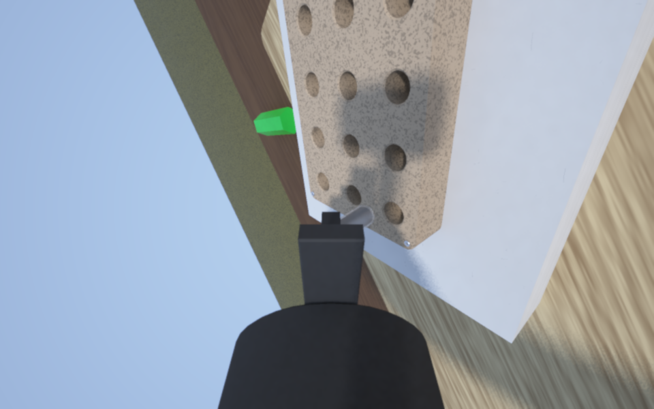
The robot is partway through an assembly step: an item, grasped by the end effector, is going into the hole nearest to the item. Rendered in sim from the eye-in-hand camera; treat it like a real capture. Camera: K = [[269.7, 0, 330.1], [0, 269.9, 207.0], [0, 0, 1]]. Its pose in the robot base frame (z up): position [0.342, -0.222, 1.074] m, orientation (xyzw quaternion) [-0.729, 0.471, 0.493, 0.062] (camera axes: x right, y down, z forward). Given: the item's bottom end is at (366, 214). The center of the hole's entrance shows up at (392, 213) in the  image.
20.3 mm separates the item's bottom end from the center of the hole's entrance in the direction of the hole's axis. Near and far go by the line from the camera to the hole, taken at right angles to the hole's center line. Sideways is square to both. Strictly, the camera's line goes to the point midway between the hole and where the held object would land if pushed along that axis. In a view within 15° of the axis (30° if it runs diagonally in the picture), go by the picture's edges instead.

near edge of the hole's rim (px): (400, 209)
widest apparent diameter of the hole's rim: 25 px
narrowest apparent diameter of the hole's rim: 17 px
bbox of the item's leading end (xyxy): [358, 205, 374, 222]
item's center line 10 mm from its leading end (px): (356, 220)
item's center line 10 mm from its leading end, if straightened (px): (354, 220)
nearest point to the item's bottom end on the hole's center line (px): (370, 226)
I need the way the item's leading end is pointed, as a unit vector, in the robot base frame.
[-0.10, 0.15, -0.98]
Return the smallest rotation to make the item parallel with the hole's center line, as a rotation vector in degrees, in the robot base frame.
[-8, -6, 0]
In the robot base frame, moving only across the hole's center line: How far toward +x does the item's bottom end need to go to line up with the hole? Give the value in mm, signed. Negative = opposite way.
-7
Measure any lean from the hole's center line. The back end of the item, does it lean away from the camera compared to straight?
No
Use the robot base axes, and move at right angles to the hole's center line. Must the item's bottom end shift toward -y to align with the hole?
yes
